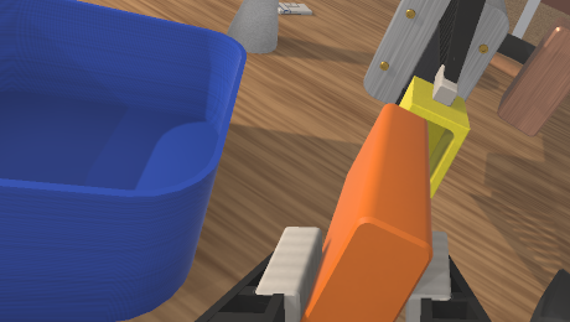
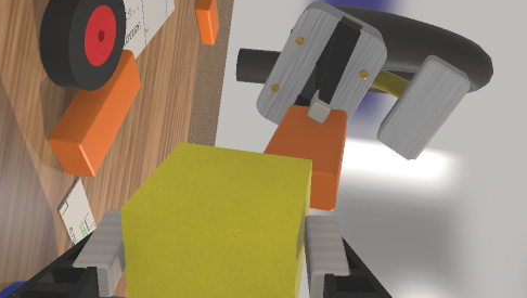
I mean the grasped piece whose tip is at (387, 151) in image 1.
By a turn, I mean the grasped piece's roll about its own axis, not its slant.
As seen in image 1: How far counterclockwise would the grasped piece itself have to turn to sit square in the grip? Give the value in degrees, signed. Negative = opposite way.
26
